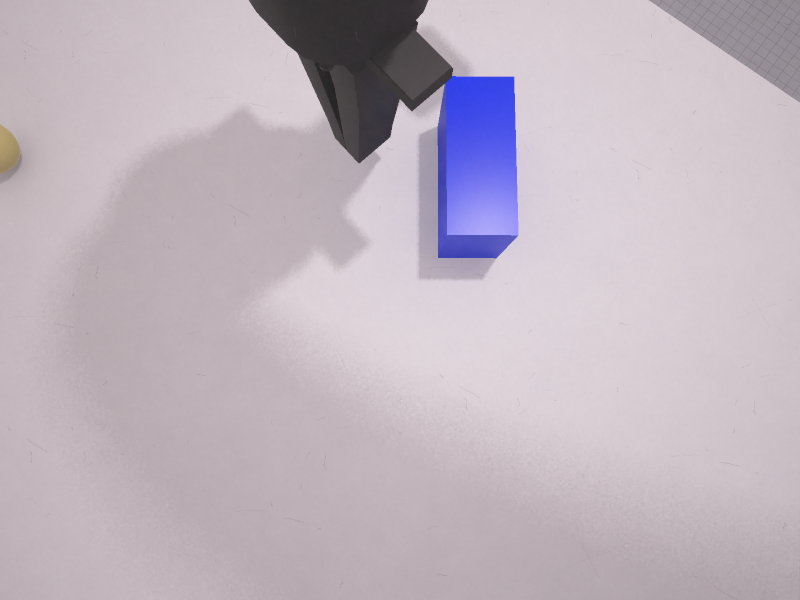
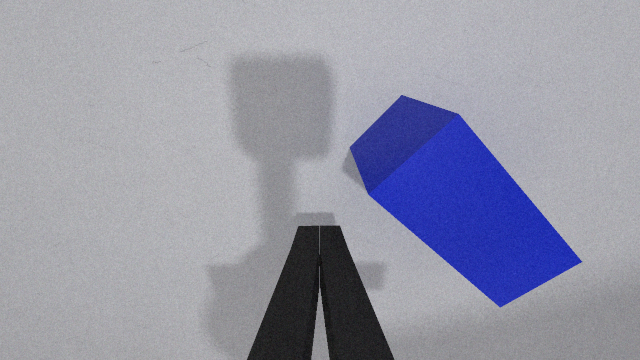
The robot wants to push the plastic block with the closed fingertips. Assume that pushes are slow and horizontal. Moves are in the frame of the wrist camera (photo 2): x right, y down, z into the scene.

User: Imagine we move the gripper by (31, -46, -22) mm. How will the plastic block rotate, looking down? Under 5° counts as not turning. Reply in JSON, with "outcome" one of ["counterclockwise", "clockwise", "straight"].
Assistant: {"outcome": "clockwise"}

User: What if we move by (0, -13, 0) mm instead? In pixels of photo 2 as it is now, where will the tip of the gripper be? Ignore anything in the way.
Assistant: (319, 218)

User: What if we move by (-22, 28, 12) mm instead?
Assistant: (280, 289)

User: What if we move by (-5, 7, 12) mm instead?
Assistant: (310, 252)
